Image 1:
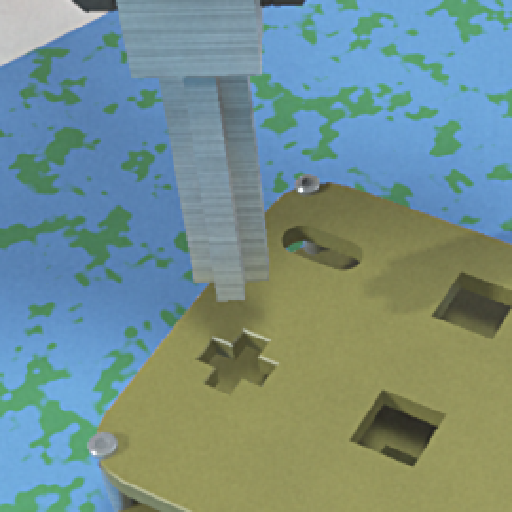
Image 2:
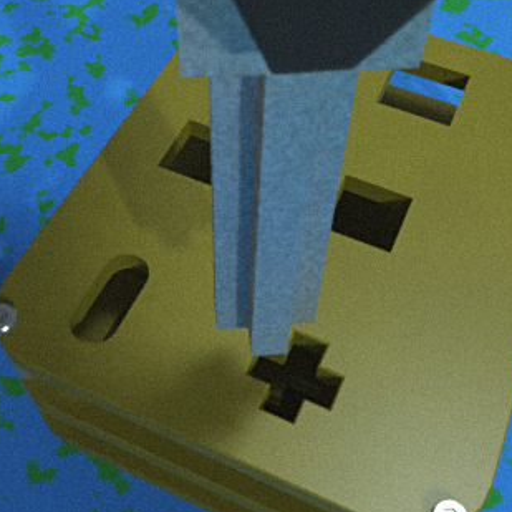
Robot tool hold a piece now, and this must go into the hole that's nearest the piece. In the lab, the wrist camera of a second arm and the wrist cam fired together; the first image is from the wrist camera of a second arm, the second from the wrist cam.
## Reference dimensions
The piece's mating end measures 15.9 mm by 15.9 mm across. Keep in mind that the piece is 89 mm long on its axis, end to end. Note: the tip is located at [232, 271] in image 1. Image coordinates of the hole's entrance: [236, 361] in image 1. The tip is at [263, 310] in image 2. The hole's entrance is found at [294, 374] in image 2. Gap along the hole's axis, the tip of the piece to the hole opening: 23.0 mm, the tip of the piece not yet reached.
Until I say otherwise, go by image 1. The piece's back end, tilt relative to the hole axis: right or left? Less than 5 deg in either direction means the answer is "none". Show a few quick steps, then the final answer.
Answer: Tip at [232, 271]
50 mm back along its center line: [206, 88]
If it were straight, that would be at [199, 85]
The difference has a component of 6.7 px right
At about 5.45 px/mm, that's 6.7 / 5.45 = 1.2 mm
Its back end leans asin(1.2 / 50) = 1° that way, so its tip points left
Answer: none
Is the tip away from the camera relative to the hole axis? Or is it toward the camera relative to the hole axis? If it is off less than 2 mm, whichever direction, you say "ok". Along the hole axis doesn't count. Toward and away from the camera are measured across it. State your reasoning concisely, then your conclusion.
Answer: Image 1: tip at [232, 271], hole at [236, 361]
Image 2: tip at [263, 310], hole at [294, 374]
Let g be the gap along the axis, d the offset away from image 1's camera, and s the offset to the right in image 1
s ≈ 2.5 mm
In image 1 it looks 19.1 mm out along the axis: 0.64 g + 0.77 d - 0.01 s = 19.1
In image 2 it looks -6.2 mm across the axis (right is positive): -0.92 d - 0.4 s = -6.2
Solving: g = 23.1 mm, d = 5.7 mm
Answer: away
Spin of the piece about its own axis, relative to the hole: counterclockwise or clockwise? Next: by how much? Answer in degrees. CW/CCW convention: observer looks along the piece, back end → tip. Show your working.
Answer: Across its tip, its midline runs from [195, 272] to [269, 270]
Matched to the hole, that would run from [200, 258] to [263, 284]
So it's rolled about 30° counterclockwise
Answer: counterclockwise, 30 deg
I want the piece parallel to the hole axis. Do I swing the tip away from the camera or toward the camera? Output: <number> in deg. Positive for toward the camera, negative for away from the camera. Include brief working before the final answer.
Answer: If it were straight, the piece would be seen about 43° from end-on
It's seen about 42° from end-on
Its back end leans 43 - 42 = 1° toward the camera, so its tip points away from the camera
Answer: 1
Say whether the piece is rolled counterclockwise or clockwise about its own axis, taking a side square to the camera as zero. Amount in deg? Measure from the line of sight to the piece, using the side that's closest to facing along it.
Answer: clockwise, 8 deg
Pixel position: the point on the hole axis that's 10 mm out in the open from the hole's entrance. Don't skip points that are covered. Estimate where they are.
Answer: [231, 332]
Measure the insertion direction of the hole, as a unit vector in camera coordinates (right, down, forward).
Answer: [0.03, 0.57, 0.82]
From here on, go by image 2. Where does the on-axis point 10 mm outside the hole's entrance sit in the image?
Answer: [297, 351]
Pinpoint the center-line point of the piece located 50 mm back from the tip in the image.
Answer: [280, 87]
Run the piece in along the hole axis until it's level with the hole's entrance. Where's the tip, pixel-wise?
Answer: [261, 370]
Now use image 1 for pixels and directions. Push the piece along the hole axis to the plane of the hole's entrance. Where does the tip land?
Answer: [244, 340]
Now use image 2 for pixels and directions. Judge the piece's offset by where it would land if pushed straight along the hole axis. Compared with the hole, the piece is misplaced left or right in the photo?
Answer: Left
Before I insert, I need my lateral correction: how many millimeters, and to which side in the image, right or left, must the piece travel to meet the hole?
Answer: 6.2 mm, right
